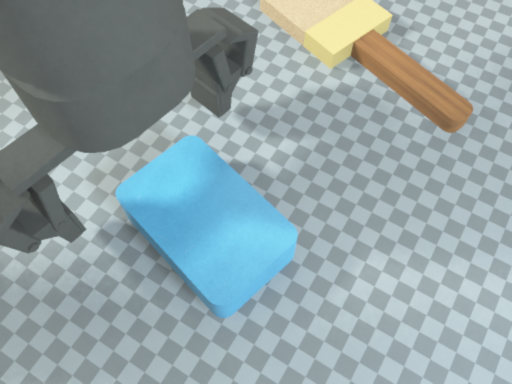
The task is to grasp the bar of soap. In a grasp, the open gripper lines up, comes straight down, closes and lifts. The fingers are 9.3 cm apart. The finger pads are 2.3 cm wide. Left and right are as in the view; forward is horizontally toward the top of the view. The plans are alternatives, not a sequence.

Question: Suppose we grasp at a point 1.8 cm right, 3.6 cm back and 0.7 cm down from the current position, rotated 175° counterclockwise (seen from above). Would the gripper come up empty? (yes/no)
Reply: no

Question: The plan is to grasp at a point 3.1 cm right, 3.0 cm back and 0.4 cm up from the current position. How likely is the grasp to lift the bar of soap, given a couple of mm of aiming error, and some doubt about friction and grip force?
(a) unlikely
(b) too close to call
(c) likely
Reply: c

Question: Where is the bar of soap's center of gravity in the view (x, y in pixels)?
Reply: (206, 222)

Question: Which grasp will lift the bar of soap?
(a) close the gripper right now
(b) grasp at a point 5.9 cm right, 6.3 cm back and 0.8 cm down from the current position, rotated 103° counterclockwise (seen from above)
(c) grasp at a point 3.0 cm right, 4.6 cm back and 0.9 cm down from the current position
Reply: (c)

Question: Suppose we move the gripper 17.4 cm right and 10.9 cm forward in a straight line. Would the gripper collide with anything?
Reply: Yes.

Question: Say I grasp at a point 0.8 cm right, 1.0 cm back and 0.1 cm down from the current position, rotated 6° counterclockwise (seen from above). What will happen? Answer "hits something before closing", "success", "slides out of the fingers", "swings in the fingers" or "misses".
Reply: success

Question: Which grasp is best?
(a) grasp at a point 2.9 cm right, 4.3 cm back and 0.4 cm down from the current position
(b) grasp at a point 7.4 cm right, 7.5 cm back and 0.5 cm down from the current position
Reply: (a)

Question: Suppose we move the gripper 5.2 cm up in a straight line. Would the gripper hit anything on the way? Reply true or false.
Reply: false

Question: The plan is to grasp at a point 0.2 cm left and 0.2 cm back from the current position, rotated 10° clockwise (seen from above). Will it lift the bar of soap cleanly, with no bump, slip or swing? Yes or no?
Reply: No

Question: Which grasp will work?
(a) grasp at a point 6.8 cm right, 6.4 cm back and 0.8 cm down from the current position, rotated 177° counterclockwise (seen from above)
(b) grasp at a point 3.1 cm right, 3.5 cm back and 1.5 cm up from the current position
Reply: (a)
